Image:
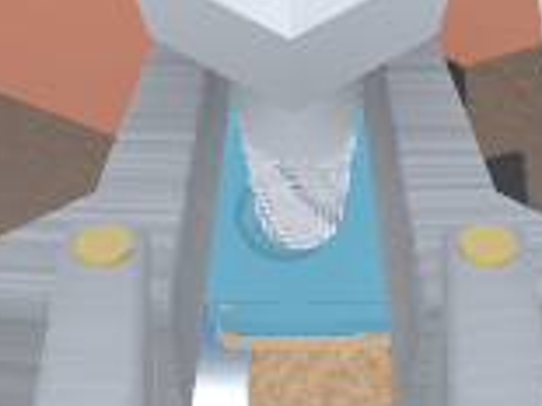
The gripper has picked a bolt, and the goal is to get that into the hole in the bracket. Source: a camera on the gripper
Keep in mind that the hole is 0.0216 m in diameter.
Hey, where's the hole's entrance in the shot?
(285, 211)
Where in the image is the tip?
(300, 209)
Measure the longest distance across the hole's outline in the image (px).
86 px
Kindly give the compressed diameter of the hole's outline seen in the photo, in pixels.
83 px
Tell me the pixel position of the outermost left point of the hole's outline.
(242, 211)
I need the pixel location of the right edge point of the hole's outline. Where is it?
(329, 211)
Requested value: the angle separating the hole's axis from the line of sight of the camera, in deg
14°
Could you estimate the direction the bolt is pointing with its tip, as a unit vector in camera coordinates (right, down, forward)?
[0.01, 0.44, 0.90]
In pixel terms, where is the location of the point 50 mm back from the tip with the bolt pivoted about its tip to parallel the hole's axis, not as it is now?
(301, 137)
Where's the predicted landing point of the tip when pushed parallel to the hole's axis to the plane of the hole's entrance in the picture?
(300, 225)
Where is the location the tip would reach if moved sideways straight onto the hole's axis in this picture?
(284, 194)
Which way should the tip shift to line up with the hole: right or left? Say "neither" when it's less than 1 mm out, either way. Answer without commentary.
left
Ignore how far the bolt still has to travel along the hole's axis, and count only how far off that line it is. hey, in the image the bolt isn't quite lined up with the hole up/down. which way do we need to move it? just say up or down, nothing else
up
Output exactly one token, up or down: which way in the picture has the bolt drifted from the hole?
down
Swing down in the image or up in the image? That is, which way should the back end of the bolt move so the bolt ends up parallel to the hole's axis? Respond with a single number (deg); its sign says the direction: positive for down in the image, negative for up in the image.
0
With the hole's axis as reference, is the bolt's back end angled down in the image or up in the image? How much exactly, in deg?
0°
